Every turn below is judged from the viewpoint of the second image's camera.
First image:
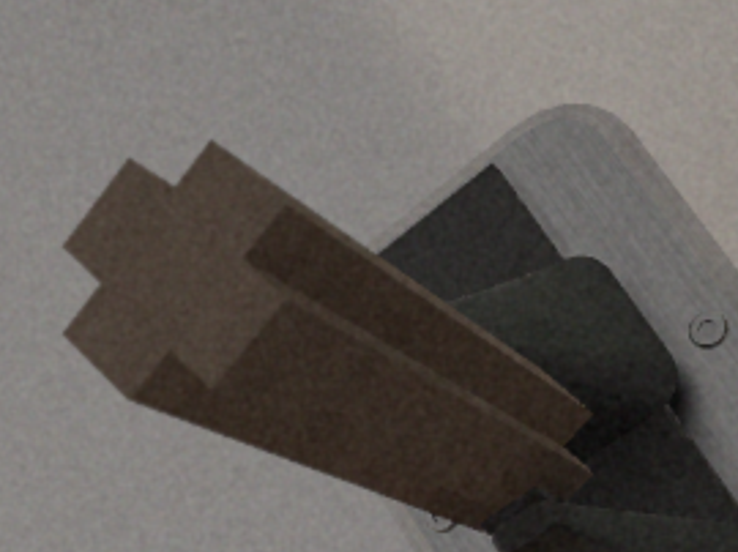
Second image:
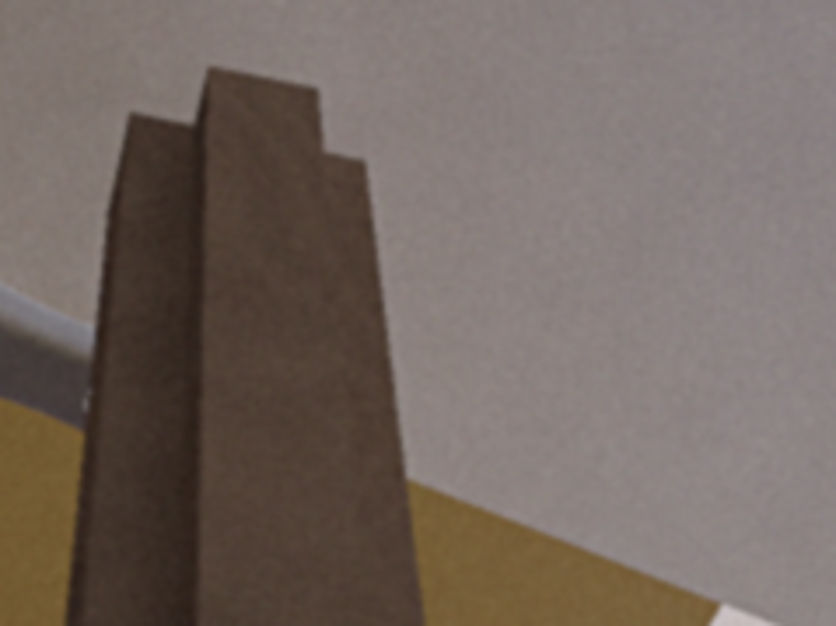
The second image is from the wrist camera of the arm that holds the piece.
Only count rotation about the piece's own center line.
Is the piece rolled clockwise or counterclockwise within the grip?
clockwise
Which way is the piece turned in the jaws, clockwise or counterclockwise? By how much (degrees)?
clockwise, 14 degrees
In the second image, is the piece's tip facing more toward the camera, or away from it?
away
